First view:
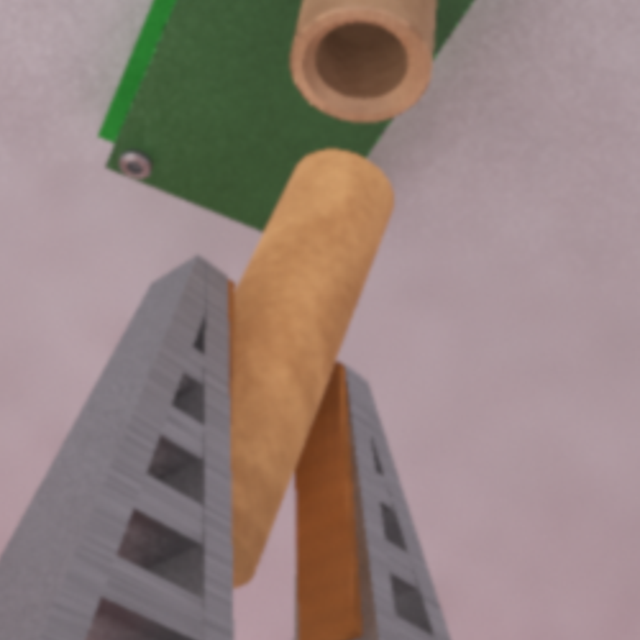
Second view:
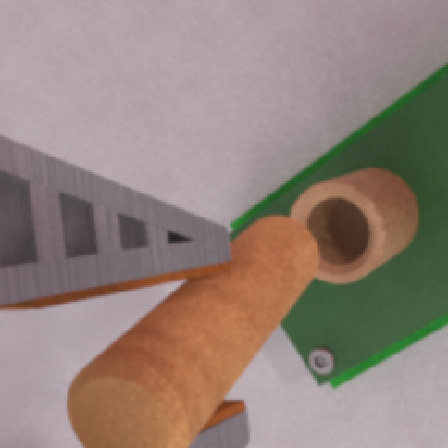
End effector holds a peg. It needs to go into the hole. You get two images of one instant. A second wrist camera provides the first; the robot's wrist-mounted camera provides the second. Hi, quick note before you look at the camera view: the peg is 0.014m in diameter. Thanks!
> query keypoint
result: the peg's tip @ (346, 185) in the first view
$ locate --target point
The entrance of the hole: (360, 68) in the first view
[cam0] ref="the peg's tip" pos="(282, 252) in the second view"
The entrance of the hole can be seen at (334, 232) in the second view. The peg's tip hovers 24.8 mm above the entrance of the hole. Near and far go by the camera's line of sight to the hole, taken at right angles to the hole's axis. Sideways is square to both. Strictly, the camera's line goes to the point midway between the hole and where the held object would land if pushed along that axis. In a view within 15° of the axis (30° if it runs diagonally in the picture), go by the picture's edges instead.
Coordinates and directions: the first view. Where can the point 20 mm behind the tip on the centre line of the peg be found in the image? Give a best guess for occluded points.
(300, 290)

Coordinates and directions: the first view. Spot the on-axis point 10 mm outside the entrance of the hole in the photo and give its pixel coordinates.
(354, 109)

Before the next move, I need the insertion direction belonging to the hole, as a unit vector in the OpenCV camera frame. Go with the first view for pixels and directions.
[0.15, -0.68, 0.72]

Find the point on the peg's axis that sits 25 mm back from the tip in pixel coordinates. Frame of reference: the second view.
(230, 307)

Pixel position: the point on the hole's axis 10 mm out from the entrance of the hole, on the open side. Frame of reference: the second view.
(314, 242)

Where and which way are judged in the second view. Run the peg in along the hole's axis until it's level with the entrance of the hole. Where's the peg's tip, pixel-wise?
(335, 227)

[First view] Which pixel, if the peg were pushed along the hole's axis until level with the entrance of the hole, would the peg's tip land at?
(362, 74)

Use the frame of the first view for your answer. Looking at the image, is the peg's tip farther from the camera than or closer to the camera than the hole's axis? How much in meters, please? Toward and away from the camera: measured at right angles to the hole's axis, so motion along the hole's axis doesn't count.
0.0011 m farther

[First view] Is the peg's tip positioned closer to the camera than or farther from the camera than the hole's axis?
farther

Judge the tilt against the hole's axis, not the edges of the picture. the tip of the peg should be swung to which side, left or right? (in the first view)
left

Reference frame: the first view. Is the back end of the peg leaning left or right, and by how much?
Left, 11°

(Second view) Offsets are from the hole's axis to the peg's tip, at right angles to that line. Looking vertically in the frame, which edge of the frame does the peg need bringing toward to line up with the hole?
The bottom edge

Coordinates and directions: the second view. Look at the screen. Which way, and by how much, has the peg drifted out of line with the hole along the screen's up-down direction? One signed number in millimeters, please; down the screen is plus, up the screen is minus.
-0.9 mm
